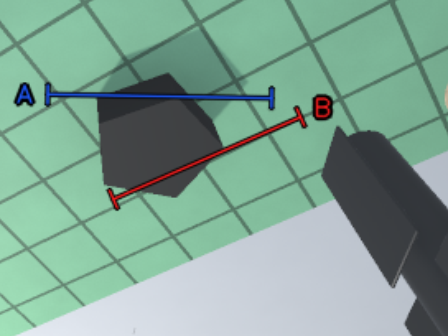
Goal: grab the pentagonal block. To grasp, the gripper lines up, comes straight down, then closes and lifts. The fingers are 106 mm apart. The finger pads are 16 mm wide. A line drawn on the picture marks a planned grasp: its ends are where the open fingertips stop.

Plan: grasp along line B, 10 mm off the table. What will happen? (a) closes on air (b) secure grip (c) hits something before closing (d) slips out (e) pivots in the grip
d
